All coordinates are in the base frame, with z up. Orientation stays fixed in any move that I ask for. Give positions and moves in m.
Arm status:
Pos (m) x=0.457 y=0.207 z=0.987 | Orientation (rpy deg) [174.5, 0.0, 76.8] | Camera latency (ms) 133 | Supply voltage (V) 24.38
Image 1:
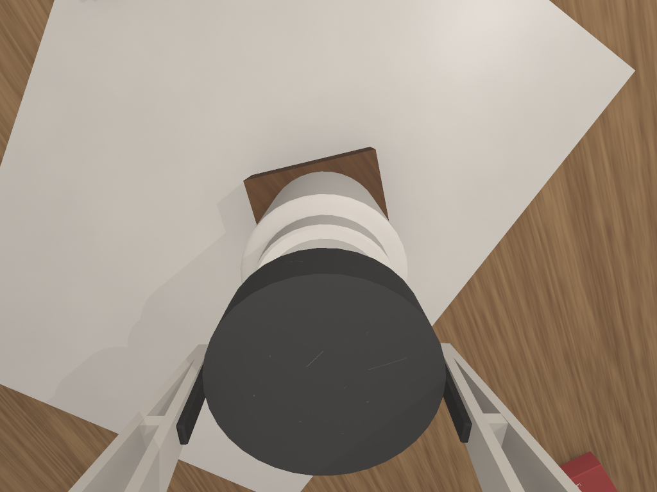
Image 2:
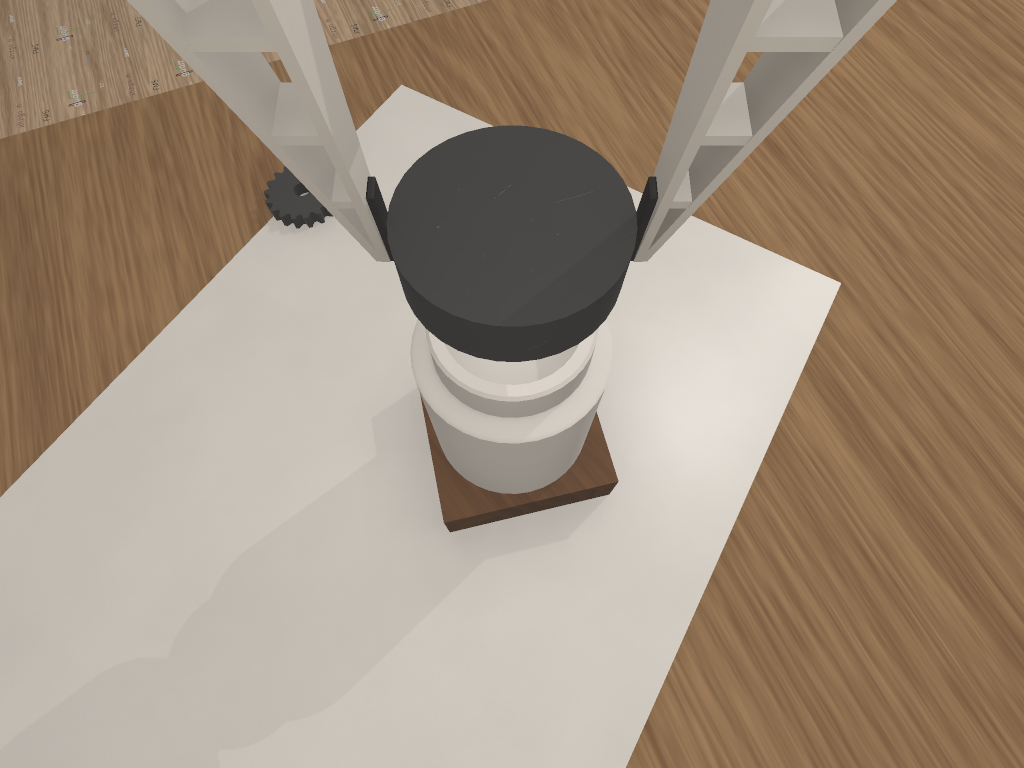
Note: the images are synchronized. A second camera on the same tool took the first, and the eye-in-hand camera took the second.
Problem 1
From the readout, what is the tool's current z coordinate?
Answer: 0.987
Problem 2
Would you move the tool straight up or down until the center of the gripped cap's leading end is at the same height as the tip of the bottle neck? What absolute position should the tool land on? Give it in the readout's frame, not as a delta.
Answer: x=0.457 y=0.207 z=0.959
